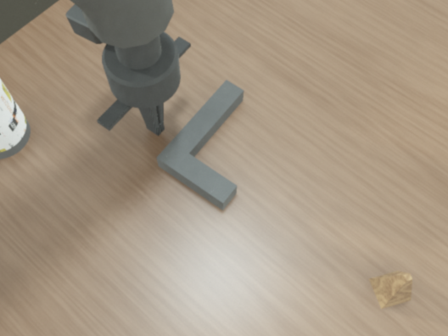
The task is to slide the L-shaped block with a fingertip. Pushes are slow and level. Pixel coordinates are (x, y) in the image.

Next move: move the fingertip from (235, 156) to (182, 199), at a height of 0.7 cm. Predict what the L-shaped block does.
It slides, and turns clockwise by about 25° (seen from above).
